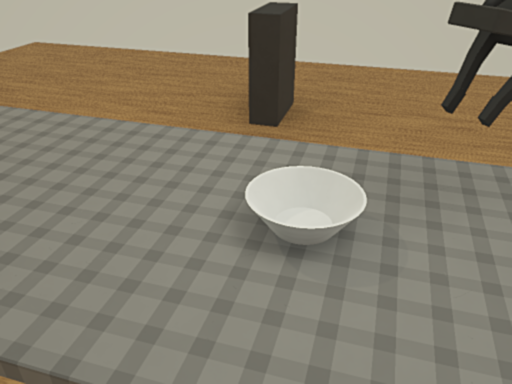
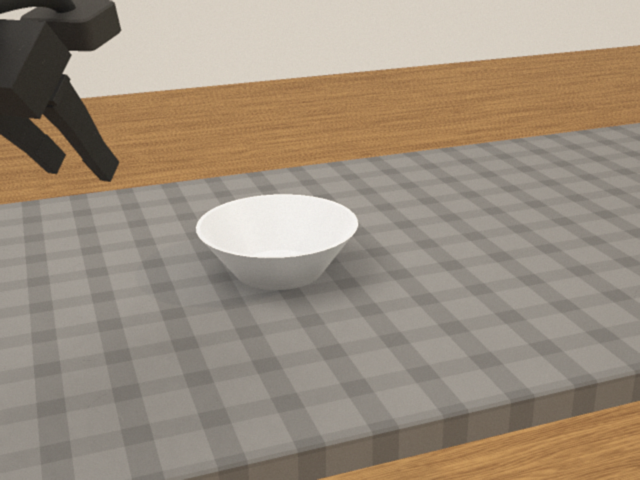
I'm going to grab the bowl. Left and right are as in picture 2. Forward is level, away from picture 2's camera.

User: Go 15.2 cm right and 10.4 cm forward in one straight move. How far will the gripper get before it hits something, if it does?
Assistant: All the way
